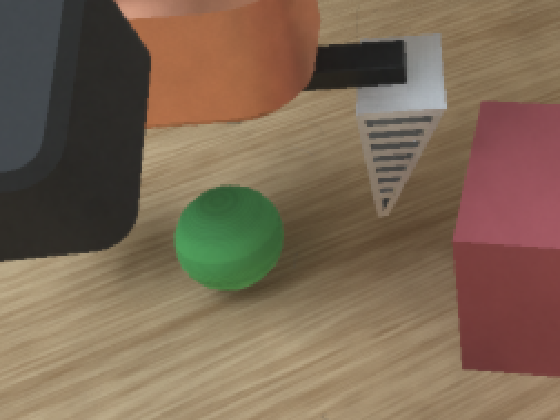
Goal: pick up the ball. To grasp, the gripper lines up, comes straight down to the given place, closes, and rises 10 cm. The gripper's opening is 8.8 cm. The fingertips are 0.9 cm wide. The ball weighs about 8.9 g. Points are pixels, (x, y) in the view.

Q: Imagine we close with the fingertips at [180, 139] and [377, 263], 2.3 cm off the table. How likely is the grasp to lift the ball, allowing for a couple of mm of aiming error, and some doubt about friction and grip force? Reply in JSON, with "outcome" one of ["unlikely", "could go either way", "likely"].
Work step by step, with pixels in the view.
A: Way in: clear.
The fingers overlap it by 0.4 cm from their tips.
They meet a corner or a slope.
That's too steep for friction to hold.
Answer: {"outcome": "unlikely"}
